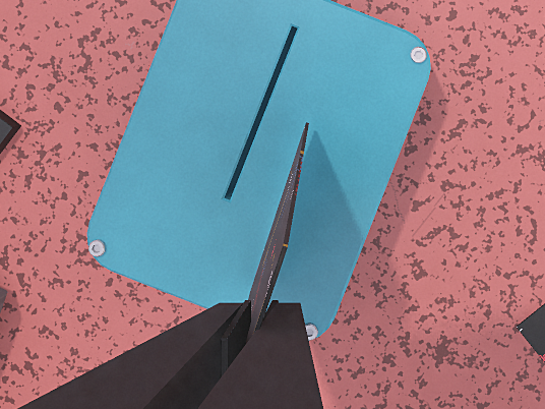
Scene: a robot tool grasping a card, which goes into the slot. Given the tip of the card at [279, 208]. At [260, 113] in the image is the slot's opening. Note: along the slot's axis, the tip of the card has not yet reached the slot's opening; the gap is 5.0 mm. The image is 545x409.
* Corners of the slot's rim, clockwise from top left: [290, 27], [296, 29], [230, 198], [224, 196]
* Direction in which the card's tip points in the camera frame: [-0.08, -0.16, 0.98]
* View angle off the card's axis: 21.4°
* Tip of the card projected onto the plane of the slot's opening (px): [281, 205]
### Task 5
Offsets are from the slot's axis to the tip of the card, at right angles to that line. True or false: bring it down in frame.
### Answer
False
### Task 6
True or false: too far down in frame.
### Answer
True
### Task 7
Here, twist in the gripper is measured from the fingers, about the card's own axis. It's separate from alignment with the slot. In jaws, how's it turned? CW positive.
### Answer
+18.9°
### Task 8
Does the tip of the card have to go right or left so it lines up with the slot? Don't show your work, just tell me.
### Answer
Left
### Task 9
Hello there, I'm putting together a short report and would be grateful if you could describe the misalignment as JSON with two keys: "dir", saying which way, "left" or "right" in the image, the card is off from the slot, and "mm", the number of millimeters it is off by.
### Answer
{"dir": "right", "mm": 6.3}
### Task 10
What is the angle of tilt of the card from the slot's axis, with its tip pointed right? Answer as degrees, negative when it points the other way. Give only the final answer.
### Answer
-4.6
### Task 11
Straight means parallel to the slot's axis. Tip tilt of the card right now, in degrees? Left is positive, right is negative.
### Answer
+4.6°
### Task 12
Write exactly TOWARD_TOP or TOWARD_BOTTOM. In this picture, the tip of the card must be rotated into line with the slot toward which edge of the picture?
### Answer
TOWARD_BOTTOM
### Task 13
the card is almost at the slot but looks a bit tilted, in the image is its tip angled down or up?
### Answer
its tip is angled up.
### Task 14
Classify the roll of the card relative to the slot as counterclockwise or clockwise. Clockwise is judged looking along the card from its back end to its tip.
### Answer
Counterclockwise
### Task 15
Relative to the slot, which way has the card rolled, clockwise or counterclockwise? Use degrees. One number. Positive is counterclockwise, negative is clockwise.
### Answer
3.0
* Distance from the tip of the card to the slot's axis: 28.0 mm
